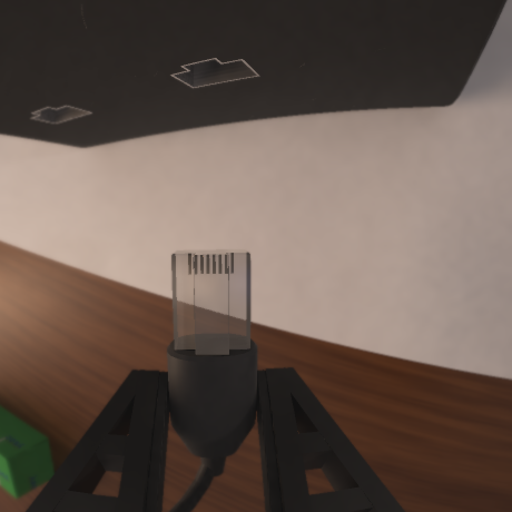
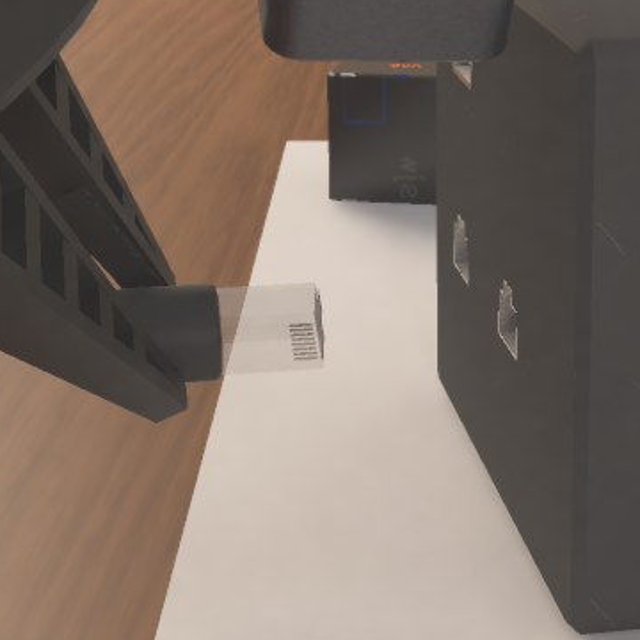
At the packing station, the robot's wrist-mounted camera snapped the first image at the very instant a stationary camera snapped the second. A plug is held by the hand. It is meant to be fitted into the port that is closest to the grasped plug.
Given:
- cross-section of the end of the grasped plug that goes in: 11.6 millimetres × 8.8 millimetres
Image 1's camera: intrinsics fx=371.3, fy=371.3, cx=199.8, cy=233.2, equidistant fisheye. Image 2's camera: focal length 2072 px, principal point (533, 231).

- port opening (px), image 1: (215, 74)
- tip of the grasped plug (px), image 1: (210, 251)
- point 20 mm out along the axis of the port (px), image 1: (218, 195)
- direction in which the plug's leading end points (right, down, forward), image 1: [-0.02, -1.00, -0.04]
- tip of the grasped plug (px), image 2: (319, 325)
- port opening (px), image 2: (507, 322)
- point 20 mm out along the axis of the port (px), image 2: (377, 330)
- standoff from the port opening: 28.6 mm
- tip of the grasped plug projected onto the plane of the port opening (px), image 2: (506, 313)
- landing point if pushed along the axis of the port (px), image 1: (207, 73)
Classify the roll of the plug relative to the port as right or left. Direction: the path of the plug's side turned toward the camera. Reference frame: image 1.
right
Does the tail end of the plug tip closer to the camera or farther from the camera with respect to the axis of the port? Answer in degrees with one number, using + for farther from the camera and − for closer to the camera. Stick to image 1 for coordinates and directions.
0.0
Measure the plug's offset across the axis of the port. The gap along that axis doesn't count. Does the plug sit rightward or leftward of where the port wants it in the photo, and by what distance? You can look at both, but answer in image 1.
Leftward, 1.4 mm
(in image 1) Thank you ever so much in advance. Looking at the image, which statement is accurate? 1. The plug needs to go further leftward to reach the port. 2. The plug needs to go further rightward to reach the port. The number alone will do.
2
